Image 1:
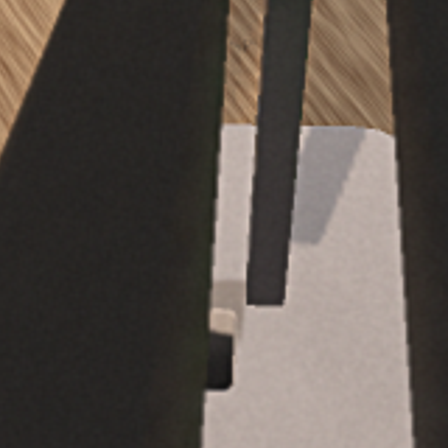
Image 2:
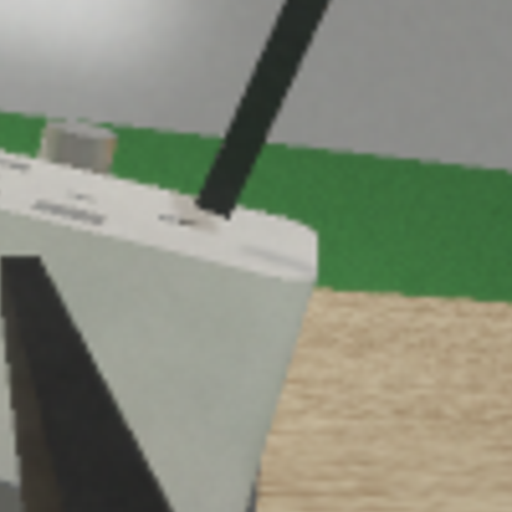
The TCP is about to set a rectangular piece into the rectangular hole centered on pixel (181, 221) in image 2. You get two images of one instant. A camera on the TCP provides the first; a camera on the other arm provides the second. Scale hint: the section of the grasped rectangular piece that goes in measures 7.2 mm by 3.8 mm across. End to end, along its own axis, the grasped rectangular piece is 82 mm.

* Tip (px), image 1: (265, 277)
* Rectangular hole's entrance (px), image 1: (209, 349)
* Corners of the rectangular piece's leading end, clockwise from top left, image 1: (247, 248), (284, 249), (284, 308), (245, 306)
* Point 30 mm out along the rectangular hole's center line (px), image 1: (200, 189)
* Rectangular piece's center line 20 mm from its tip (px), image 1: (276, 142)
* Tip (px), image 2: (211, 211)
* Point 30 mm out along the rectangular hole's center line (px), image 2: (219, 71)
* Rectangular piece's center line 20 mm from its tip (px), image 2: (255, 114)
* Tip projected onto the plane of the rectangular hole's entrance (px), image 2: (205, 234)
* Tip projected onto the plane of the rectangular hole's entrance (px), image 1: (265, 300)
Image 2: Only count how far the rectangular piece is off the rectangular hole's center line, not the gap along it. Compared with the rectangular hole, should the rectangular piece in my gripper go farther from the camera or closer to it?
It should go farther from the camera.
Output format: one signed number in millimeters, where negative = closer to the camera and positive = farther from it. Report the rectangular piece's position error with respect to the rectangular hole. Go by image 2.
-6
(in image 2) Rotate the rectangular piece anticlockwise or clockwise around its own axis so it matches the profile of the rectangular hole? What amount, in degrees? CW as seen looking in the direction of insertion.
0°
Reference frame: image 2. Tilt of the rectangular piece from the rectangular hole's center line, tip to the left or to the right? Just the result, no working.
Left
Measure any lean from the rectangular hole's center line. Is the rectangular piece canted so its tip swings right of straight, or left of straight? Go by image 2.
Left
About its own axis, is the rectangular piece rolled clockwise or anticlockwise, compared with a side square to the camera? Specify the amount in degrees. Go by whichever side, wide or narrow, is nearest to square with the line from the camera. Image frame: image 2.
Can't tell exactly from this view: somewhere between 44° clockwise and 18° anticlockwise. A closer look or another angle would help.
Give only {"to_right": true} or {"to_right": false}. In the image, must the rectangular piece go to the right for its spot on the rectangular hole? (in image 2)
{"to_right": false}
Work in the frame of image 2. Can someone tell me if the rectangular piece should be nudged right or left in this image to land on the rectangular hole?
It should be nudged left.
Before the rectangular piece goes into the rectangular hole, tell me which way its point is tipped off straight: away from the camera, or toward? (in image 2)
Away
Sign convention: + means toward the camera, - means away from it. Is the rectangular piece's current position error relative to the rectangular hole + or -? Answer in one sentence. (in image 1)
The error is -.
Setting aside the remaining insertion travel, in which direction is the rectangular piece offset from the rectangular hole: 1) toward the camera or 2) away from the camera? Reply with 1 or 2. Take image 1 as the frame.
2
